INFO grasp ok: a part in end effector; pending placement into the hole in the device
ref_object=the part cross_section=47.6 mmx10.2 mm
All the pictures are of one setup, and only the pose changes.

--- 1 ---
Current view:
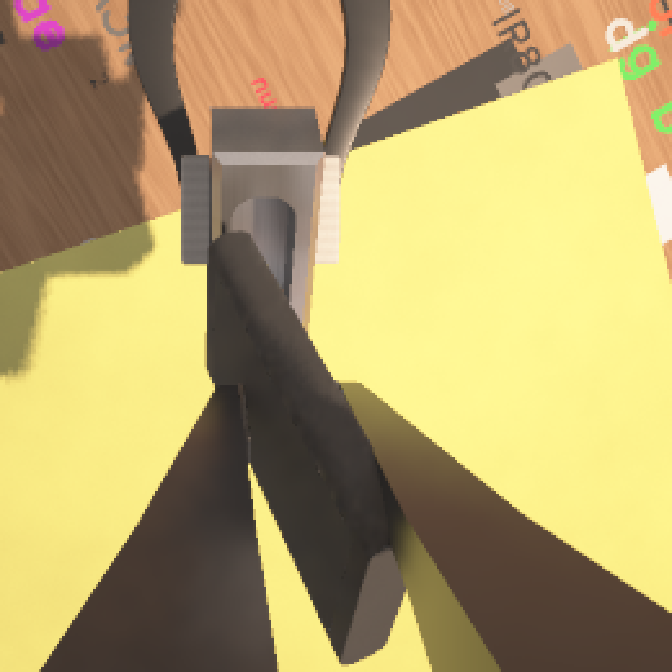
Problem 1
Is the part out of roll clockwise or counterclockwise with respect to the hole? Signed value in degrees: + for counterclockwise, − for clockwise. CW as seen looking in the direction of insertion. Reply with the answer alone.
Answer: 0.7

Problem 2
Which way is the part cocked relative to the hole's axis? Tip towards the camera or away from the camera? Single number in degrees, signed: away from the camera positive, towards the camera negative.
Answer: -9.1
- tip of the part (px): (227, 306)
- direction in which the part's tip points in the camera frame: [-0.38, -0.63, 0.68]

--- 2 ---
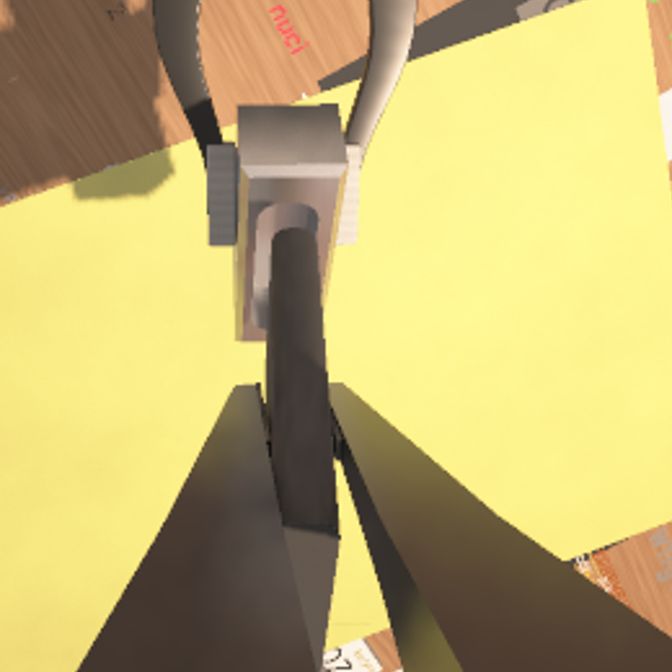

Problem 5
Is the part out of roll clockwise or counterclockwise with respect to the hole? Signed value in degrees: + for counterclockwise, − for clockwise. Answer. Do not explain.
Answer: 0.2

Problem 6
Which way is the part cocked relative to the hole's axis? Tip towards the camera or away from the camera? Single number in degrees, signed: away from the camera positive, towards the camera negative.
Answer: 12.1
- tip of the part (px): (289, 308)
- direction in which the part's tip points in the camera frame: [0.01, -0.57, 0.82]

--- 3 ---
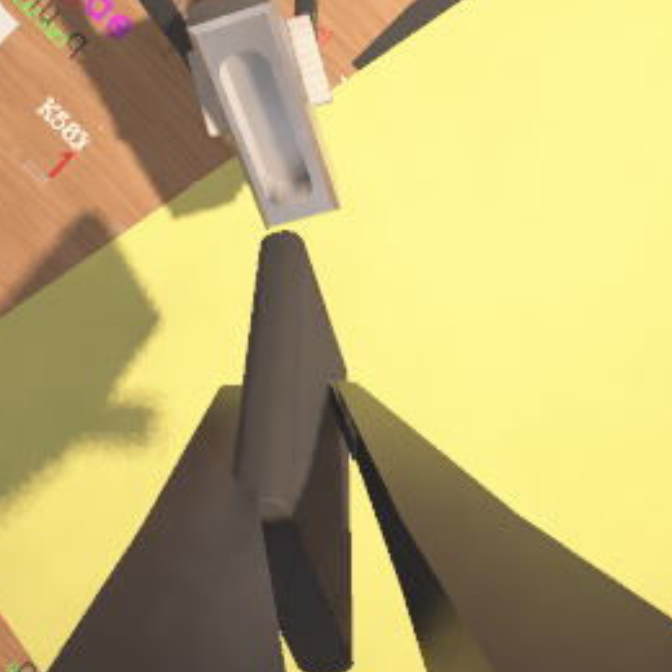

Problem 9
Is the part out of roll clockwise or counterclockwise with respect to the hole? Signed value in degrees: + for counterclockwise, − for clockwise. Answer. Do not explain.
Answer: -1.5

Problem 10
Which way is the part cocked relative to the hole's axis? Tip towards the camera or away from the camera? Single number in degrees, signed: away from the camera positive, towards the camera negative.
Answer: -0.5
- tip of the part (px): (305, 312)
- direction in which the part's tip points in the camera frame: [0.08, -0.52, 0.85]
